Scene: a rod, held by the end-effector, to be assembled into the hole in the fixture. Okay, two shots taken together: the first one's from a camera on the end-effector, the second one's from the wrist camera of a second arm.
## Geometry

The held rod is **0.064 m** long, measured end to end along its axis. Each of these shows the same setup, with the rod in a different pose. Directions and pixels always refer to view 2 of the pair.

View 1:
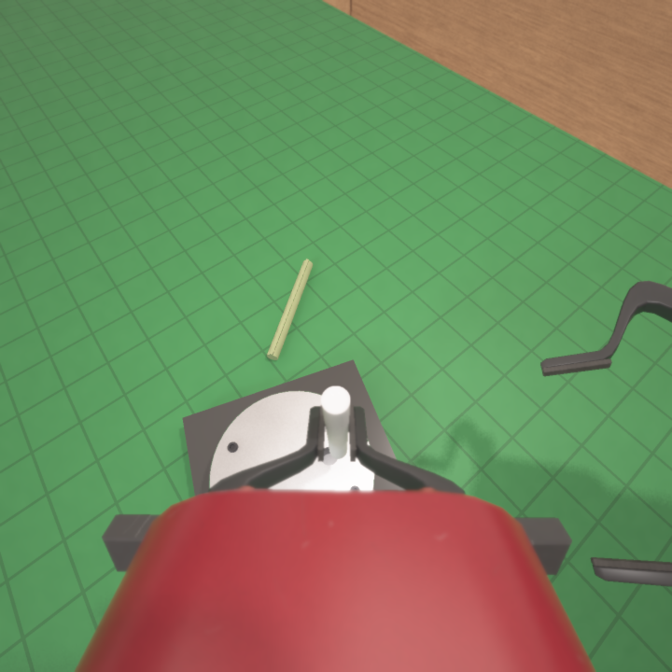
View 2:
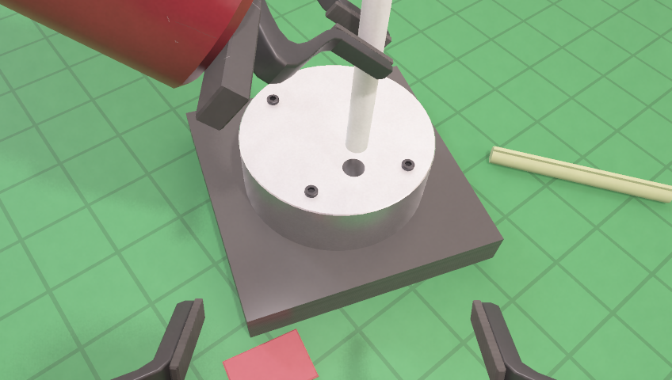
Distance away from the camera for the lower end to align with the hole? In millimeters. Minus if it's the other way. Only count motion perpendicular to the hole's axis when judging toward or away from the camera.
4.2
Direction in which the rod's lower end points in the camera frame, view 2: [-0.06, 0.59, 0.81]

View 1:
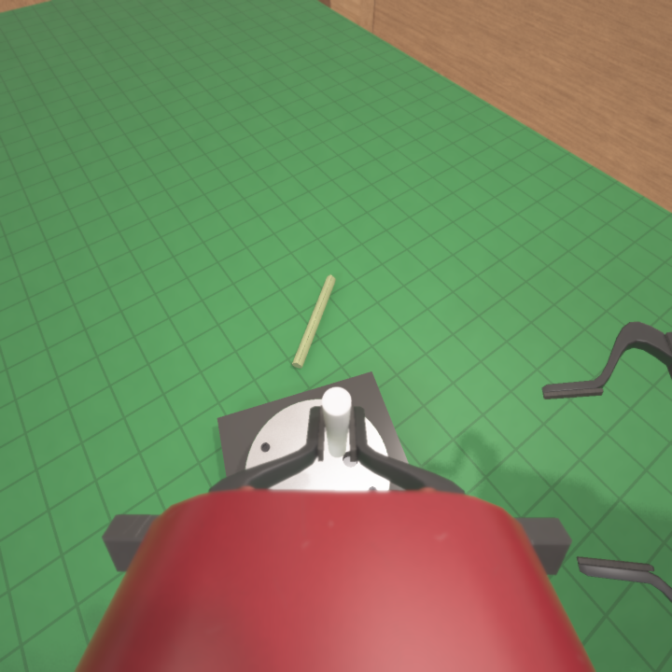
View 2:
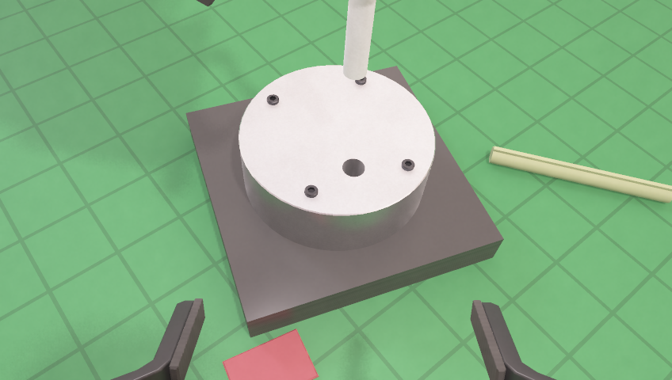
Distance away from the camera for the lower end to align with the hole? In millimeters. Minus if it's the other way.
-6.6
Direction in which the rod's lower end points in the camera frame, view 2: [-0.05, 0.58, 0.81]

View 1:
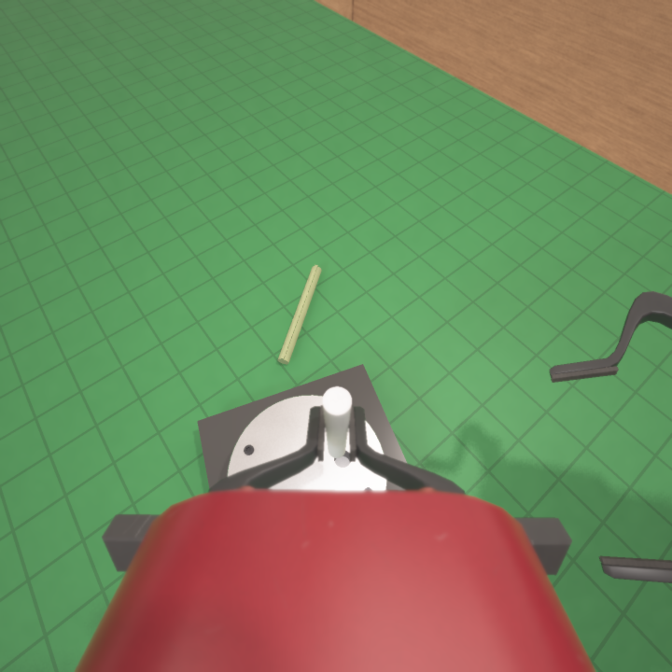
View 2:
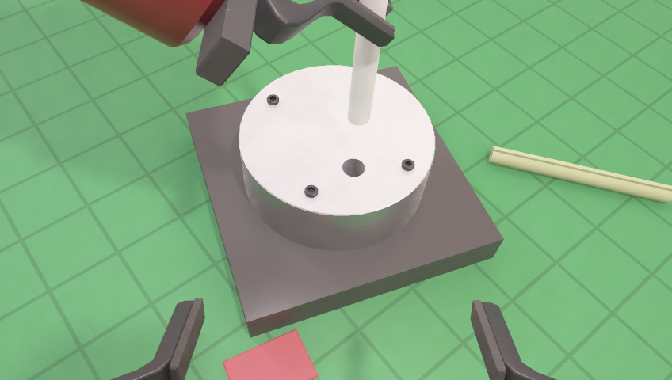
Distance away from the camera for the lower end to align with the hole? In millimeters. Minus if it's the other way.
-2.8
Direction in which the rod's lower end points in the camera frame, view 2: [-0.05, 0.57, 0.82]

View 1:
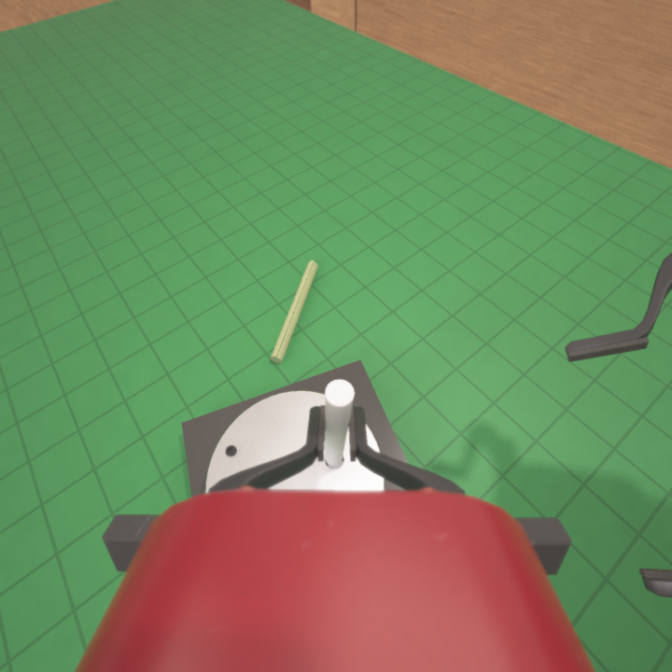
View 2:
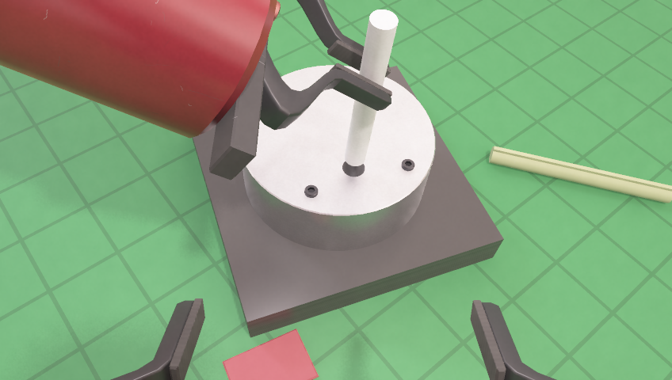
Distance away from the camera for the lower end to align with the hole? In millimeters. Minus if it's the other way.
0.0
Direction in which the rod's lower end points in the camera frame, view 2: [-0.09, 0.51, 0.85]

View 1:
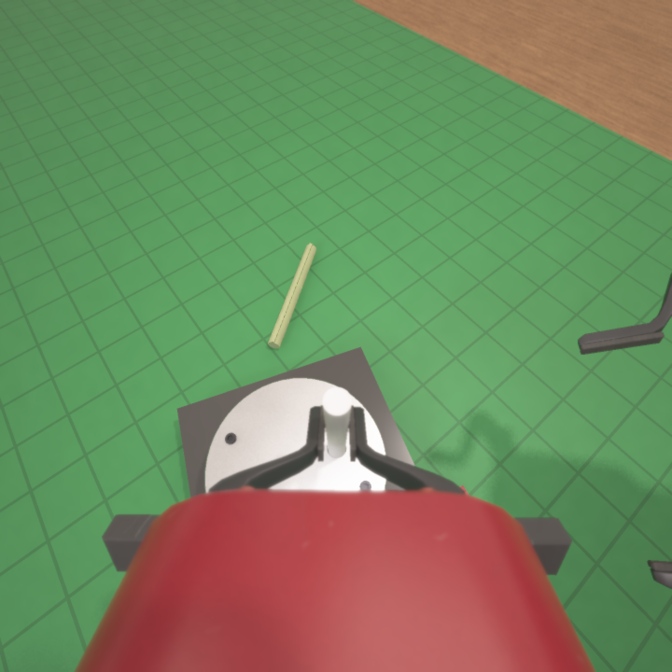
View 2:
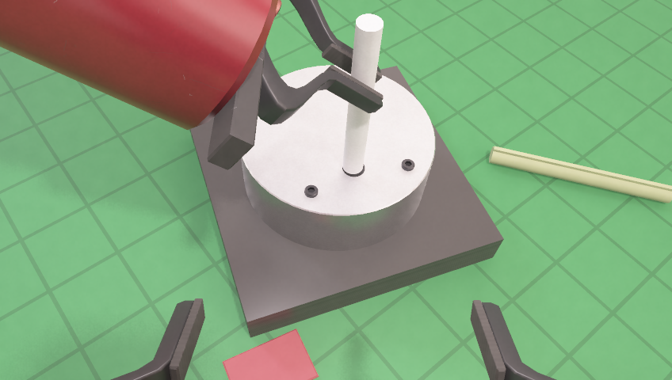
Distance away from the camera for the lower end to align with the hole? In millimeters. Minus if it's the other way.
0.1
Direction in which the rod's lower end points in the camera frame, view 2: [-0.05, 0.57, 0.82]

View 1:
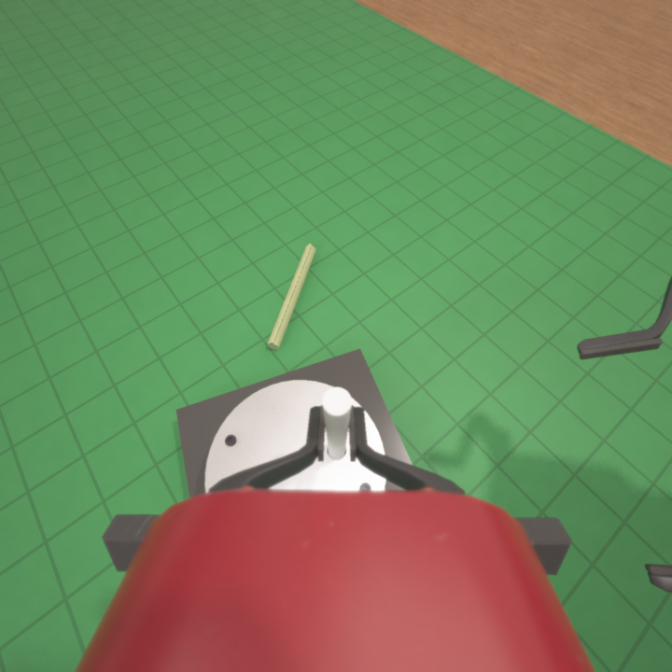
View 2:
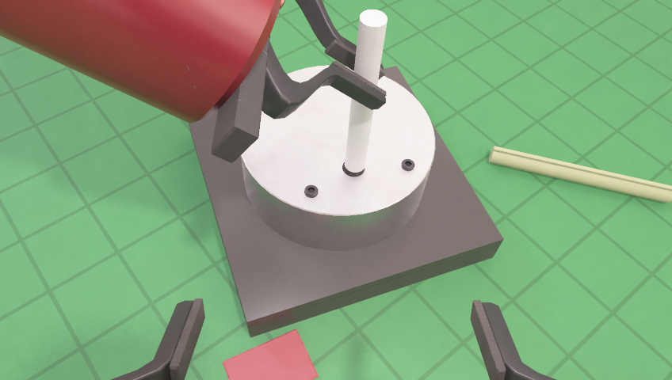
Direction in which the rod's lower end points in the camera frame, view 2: [-0.05, 0.58, 0.81]
